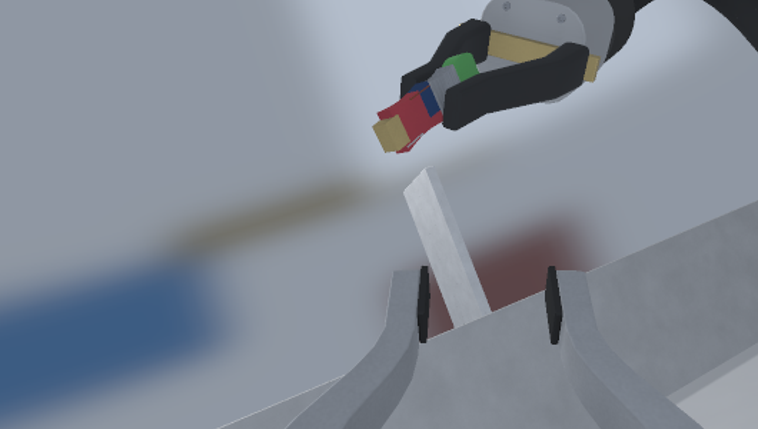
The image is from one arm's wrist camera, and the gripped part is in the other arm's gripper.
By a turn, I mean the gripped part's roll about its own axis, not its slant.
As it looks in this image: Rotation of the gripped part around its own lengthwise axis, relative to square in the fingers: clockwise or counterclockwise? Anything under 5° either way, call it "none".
counterclockwise
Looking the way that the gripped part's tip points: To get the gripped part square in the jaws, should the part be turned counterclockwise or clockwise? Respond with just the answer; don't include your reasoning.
counterclockwise
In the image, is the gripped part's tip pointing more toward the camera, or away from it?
toward
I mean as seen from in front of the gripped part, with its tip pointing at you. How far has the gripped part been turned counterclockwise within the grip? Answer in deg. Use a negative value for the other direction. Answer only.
28.1
